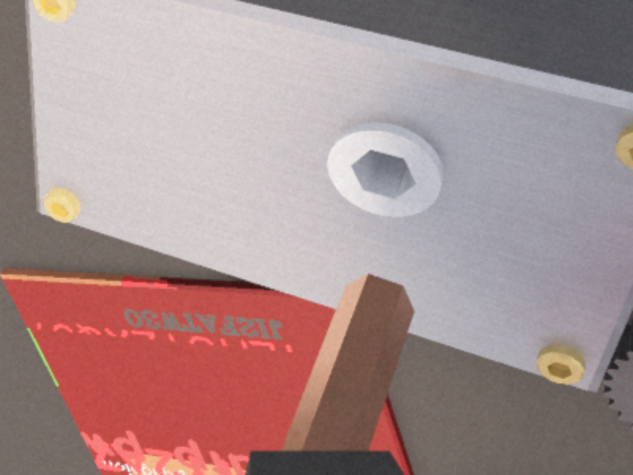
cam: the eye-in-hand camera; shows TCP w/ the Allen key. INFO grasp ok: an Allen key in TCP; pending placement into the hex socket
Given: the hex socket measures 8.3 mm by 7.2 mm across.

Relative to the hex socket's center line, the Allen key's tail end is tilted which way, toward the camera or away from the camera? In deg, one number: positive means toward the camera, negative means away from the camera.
-1.1

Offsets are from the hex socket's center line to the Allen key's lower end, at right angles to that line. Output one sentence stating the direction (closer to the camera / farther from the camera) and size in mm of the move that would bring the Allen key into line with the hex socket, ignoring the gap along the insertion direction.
Move it 3.1 mm farther from the camera.
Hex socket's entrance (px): (383, 174)
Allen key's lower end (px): (380, 295)
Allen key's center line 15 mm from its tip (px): (343, 398)
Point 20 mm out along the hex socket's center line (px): (340, 283)
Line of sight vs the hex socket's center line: 42.8°
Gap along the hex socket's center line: 22.3 mm
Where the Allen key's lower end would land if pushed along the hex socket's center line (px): (425, 170)
